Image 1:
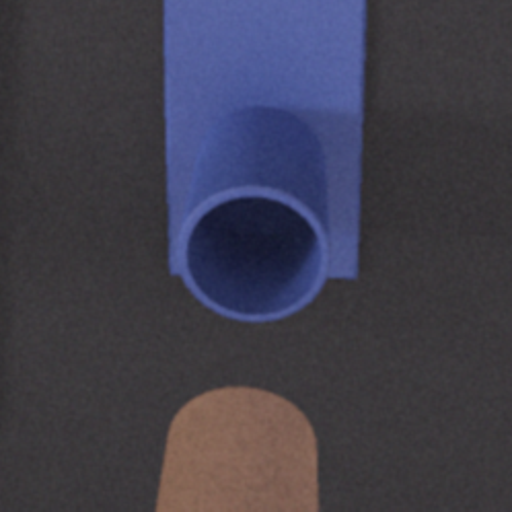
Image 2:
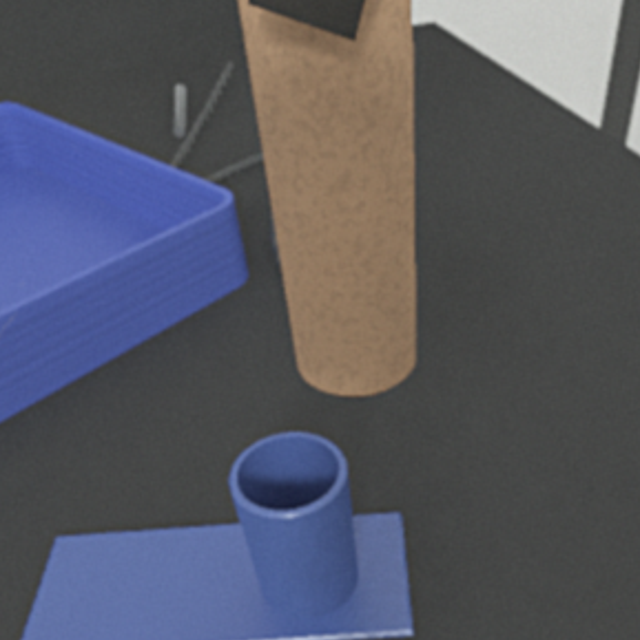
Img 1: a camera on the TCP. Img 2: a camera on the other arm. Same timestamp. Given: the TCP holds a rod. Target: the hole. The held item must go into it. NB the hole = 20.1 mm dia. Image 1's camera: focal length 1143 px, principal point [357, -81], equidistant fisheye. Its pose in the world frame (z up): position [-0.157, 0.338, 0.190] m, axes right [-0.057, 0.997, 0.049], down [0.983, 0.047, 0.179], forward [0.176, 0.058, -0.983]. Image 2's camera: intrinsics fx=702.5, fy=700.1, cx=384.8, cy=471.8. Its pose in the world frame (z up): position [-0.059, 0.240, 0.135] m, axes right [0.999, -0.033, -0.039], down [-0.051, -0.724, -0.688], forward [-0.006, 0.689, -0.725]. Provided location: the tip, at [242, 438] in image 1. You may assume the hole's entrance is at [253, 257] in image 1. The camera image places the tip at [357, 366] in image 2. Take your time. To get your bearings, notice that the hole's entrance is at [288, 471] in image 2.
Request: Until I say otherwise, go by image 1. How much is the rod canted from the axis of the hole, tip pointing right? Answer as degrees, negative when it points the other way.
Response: 0

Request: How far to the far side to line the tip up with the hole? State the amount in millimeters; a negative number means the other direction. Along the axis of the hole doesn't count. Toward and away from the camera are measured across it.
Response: -15.2

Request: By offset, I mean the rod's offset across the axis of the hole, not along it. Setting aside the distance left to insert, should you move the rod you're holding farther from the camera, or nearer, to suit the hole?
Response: Nearer
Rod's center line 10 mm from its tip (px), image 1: [239, 483]
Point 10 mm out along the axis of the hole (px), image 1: [251, 289]
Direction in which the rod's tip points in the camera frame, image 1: [-0.05, -0.18, 0.98]
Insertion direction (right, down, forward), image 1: [-0.05, -0.18, 0.98]
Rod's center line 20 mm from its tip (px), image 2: [348, 259]
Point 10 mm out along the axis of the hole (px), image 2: [280, 434]
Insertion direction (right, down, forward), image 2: [0.04, 0.69, 0.72]
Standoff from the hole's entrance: 25.0 mm
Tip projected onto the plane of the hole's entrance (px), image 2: [366, 469]
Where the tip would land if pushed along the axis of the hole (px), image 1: [248, 343]

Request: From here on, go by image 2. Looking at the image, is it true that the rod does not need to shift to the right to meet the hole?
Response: Yes
